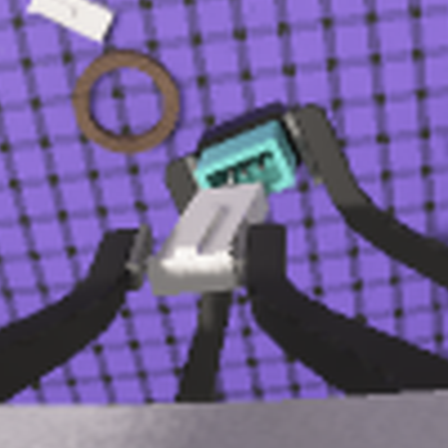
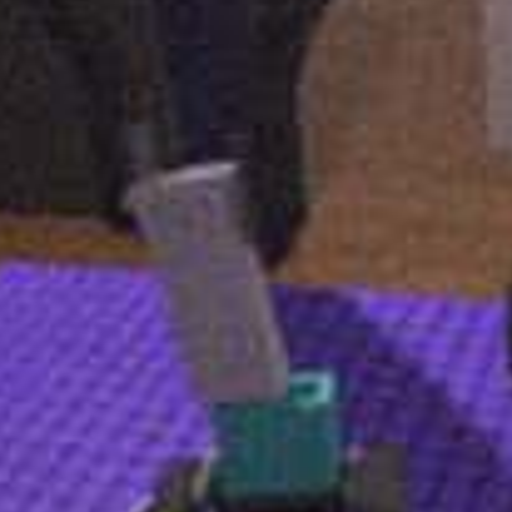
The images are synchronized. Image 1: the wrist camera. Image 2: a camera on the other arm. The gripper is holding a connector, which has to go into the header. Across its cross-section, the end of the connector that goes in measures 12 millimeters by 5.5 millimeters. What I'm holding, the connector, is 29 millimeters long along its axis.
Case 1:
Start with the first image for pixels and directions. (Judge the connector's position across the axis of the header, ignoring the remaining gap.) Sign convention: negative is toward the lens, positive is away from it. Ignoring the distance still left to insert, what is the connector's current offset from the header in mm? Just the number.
4.1
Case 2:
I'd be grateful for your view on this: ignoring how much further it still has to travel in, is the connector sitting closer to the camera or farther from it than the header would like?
farther
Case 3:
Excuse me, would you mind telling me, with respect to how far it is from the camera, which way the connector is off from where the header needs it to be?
Too far from the camera
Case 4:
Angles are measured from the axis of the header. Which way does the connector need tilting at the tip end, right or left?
Left
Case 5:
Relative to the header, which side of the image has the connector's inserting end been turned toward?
Right
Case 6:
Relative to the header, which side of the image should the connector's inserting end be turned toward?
Left
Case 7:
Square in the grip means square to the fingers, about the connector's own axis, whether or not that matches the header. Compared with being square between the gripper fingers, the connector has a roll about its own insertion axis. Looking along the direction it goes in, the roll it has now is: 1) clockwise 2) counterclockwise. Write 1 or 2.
2
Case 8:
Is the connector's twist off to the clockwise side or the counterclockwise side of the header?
clockwise
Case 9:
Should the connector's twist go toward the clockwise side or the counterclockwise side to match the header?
counterclockwise
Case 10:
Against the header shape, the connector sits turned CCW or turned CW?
CW
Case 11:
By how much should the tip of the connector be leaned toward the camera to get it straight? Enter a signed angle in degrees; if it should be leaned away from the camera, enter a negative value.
-6°
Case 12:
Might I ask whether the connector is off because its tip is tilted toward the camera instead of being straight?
Yes
